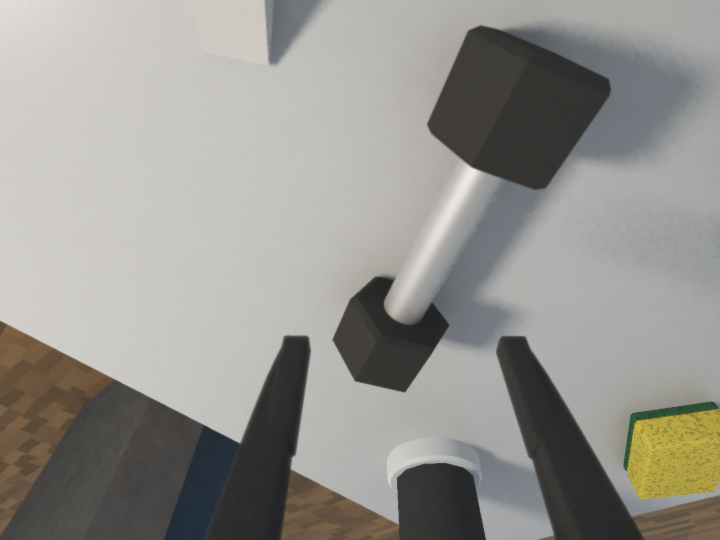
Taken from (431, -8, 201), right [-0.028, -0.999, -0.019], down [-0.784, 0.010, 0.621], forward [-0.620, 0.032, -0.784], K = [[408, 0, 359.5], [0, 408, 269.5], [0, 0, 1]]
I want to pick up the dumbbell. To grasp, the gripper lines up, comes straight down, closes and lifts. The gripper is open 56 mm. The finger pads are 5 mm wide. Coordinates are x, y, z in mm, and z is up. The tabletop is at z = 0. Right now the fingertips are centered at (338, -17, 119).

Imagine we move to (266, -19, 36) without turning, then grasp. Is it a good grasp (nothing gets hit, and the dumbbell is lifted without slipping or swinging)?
No.

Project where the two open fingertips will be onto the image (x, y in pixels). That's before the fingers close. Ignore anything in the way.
(344, 316) and (443, 317)

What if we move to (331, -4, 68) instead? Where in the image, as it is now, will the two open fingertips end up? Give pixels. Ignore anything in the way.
(296, 261) and (433, 261)

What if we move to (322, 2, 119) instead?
(258, 375) and (430, 376)

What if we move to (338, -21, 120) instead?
(324, 346) and (513, 347)

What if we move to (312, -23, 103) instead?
(339, 356) and (491, 356)
